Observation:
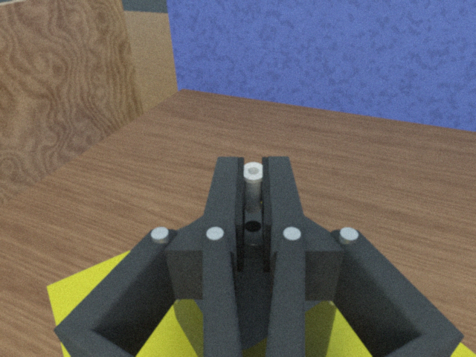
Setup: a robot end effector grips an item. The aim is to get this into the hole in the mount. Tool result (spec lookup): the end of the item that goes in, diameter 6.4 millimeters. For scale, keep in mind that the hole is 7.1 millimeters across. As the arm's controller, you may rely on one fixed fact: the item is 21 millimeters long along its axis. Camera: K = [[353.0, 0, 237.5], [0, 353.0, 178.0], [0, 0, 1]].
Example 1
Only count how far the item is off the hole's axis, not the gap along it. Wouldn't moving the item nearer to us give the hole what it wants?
Yes
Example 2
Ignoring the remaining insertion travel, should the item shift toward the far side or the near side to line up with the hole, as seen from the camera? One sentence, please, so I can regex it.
It should shift toward the near side.
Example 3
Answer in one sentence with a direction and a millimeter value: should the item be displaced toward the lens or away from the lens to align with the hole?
It should be displaced 2.0 mm toward the lens.
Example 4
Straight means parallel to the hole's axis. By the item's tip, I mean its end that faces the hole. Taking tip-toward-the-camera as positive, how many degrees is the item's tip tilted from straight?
-12 degrees
